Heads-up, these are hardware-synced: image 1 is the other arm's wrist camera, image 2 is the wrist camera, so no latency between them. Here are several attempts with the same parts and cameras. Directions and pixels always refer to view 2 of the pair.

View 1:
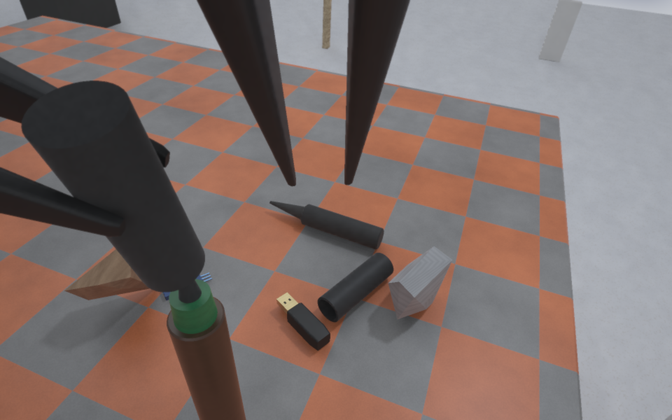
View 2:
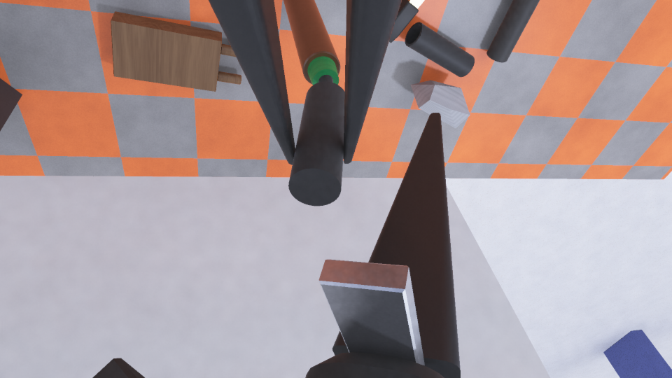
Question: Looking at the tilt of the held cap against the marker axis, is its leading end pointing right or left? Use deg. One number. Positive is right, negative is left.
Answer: 14
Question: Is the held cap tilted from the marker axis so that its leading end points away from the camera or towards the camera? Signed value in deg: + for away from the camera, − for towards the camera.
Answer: 4
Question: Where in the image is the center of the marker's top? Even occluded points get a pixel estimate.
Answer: (328, 89)

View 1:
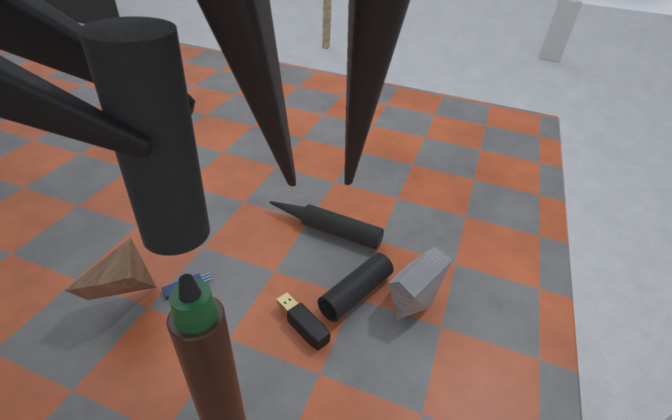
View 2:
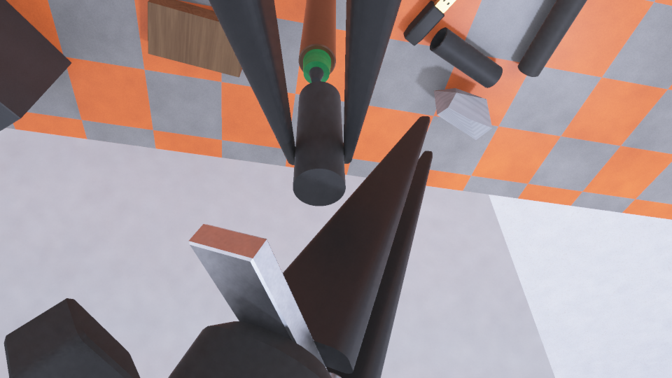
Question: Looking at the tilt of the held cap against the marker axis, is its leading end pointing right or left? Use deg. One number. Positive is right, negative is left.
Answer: -1
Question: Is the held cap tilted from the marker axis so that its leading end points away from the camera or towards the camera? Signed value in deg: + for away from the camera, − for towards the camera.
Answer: 0
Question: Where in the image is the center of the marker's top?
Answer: (315, 81)
